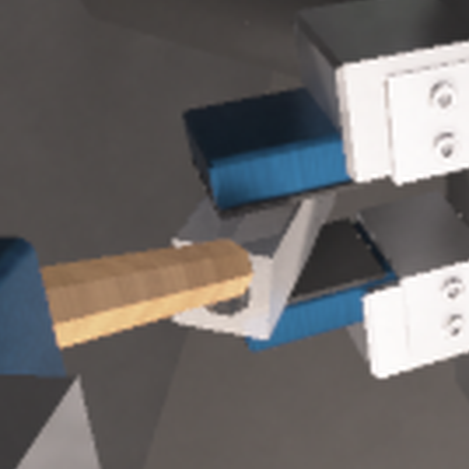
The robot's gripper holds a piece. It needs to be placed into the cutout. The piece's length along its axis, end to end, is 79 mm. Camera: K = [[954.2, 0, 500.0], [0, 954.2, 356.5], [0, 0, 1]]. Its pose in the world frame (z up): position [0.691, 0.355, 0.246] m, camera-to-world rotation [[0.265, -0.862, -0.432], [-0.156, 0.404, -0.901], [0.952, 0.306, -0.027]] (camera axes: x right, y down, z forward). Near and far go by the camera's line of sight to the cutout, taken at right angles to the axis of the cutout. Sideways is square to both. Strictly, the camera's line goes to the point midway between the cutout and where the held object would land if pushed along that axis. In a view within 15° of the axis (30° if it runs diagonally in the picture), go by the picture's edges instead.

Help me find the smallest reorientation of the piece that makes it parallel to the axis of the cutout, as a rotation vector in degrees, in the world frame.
[11, -1, 21]

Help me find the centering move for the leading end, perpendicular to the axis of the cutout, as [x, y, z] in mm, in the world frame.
[-5.5, -0.7, -0.9]

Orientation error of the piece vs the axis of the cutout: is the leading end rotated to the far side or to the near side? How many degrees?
Far side, 16°

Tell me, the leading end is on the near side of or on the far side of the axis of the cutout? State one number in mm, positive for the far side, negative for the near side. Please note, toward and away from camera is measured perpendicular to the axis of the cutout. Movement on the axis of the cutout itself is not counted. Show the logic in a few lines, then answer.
Leading end at (225, 268), cutout at (221, 291)
Gap along the axis ≈ 2.7 mm
Pushed straight in, it lands at (231, 259)
Its miss has a component of 32.3 px to the near side
Scale that way ≈ 5.87 px/mm
Offset = 32.3 / 5.87 = 5.5 mm
Answer: -5.5

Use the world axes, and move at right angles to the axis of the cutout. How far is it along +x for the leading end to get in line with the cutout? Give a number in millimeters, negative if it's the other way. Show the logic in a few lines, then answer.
Move right ≈ 1.1 mm, along [-0.34, -0.17, 0.92]
Move to the far side ≈ 5.5 mm, along [-0.93, -0.09, -0.36]
x: 1.1 × -0.34 + 5.5 × -0.93 = -5.5 mm
Answer: -5.5

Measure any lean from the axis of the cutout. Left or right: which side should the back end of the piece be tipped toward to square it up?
Right

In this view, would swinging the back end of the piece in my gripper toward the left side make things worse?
Yes

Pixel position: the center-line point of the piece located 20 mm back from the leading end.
(150, 285)

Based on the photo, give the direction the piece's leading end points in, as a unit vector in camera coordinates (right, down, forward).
[0.16, -0.19, 0.97]

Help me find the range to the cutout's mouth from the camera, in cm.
14.1 cm

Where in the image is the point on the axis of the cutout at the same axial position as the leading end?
(215, 300)
